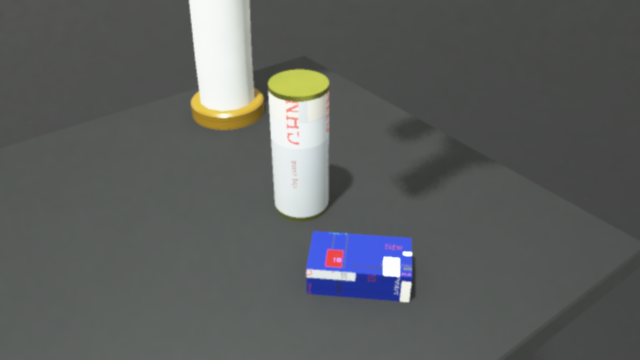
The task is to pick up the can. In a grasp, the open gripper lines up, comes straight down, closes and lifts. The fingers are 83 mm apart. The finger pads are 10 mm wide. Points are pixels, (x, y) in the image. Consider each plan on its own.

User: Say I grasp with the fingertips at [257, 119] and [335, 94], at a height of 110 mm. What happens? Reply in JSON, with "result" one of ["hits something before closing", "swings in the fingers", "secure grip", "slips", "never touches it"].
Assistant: {"result": "secure grip"}

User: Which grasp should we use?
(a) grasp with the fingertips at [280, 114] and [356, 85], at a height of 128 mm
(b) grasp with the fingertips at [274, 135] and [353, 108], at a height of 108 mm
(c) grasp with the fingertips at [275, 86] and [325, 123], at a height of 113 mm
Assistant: (c)

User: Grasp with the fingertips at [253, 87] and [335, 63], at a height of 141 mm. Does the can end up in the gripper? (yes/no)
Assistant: no

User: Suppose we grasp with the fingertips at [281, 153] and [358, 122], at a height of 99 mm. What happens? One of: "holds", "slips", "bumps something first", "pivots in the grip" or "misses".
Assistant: misses

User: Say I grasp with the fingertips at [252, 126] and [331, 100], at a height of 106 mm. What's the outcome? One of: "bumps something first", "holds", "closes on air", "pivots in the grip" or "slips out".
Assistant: holds

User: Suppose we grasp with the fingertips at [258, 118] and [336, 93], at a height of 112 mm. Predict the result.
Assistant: It's held firmly, and lifts cleanly.

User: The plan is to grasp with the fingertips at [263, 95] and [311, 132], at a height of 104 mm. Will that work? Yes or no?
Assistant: Yes

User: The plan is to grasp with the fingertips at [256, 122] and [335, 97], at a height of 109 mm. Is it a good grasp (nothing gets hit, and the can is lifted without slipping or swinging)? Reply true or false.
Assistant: true
